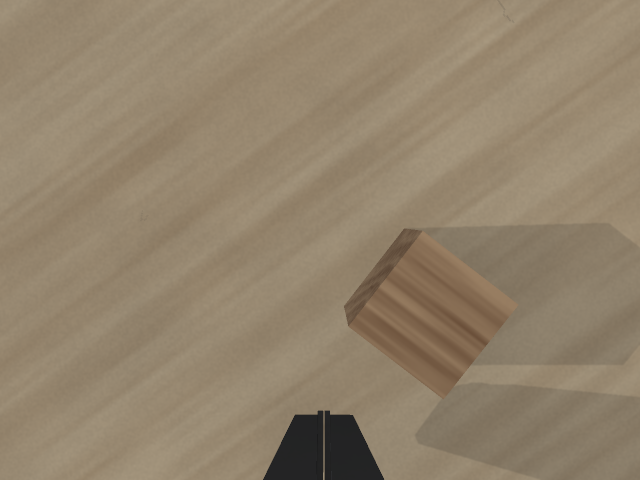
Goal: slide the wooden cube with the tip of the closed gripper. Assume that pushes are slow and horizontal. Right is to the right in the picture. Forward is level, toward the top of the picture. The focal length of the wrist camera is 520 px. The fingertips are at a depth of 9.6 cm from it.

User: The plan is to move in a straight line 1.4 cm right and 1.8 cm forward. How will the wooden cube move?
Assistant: It slides along with almost no turn.

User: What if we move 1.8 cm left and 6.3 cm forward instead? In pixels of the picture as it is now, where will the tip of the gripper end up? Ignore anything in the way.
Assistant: [223, 90]
